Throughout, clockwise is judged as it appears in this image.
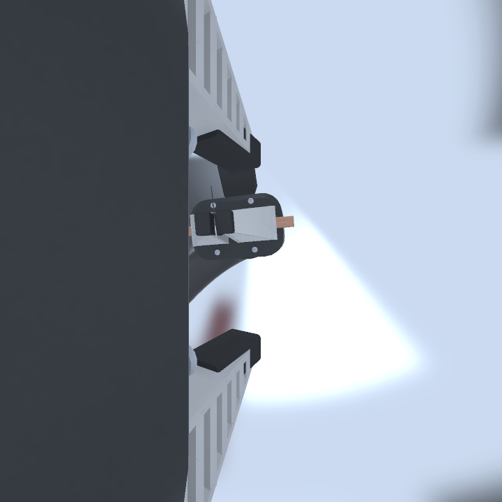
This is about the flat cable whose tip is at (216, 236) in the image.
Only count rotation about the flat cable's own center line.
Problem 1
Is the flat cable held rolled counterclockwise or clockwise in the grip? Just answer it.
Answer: clockwise
